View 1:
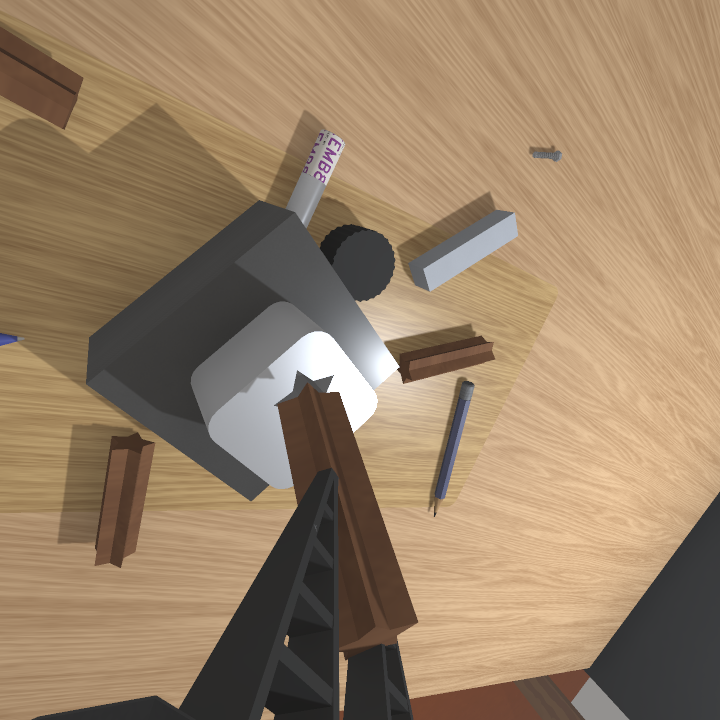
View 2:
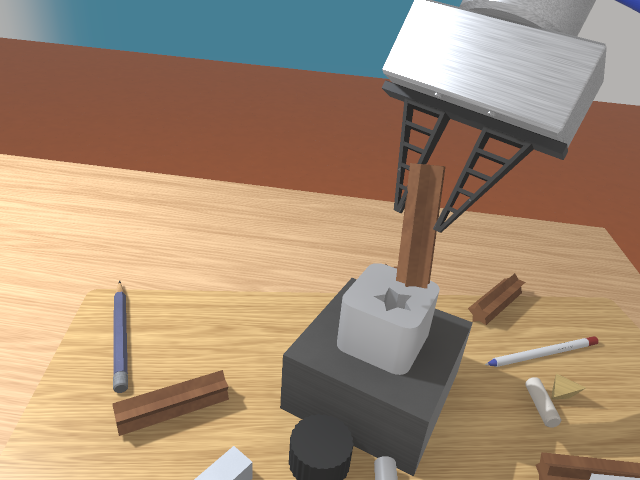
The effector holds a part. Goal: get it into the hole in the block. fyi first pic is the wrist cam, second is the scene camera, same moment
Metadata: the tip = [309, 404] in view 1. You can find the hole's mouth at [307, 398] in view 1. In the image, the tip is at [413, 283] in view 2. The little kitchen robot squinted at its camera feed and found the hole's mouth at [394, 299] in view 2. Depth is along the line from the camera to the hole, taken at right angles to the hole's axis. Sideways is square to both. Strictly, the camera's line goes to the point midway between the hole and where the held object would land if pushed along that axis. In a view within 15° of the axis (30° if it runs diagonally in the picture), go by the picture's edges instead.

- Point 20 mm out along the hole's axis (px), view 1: [327, 422]
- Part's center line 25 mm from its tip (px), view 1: [324, 461]
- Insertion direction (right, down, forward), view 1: [-0.47, -0.39, 0.79]
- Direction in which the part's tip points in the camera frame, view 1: [-0.28, -0.67, 0.69]
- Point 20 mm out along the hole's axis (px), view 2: [398, 275]
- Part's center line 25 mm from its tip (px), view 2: [418, 246]
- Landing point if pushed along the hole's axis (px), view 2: [409, 305]
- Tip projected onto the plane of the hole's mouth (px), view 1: [292, 383]
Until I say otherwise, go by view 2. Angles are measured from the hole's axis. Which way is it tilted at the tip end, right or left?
right
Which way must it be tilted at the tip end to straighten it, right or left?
left
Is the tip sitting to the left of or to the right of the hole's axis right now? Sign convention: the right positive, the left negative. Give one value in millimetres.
10.3
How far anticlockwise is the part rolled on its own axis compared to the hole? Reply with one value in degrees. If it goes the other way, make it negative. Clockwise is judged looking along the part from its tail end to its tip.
-10
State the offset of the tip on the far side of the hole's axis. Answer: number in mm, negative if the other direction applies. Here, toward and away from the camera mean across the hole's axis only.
-2.1
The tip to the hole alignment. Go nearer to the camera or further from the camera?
Further
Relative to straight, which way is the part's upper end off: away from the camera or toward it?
Its upper end is off away from the camera.
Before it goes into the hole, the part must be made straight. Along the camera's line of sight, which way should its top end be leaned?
Toward the camera
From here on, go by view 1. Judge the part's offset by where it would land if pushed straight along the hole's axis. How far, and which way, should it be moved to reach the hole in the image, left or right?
1.0 mm right
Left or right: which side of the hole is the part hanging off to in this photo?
left
